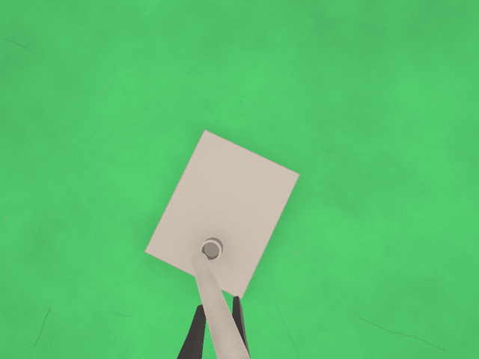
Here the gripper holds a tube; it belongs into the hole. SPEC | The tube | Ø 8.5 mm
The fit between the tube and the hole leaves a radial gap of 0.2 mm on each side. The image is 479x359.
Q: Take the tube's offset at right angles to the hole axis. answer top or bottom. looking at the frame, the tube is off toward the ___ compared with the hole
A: bottom
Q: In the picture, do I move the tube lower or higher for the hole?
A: Move it higher in the picture.
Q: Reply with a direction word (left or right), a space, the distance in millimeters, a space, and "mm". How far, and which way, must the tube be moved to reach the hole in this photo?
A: right 5.5 mm
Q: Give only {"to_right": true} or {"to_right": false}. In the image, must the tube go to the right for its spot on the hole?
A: {"to_right": true}
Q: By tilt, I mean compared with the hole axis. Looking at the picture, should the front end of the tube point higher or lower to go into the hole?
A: lower
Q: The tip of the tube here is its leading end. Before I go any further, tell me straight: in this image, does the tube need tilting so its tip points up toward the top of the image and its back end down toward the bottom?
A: No
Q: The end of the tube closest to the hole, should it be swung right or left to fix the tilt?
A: It should be swung right.
